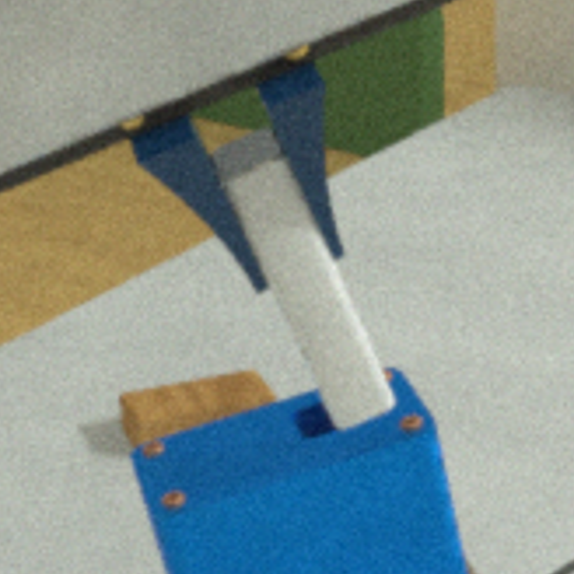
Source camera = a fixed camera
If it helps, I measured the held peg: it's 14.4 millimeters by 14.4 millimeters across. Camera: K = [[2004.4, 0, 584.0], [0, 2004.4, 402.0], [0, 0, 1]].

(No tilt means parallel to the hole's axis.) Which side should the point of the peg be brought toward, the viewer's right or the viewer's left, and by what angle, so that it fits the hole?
The viewer's left, 9°
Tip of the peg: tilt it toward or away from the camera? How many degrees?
Toward, 8°
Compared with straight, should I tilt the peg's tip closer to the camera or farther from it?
Closer to the camera.
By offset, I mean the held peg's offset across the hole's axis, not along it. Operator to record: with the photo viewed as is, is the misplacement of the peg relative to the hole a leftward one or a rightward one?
Rightward
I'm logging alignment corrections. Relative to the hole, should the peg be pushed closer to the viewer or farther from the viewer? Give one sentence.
It should be pushed farther from the viewer.
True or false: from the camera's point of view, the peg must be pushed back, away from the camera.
True
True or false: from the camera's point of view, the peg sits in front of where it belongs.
True
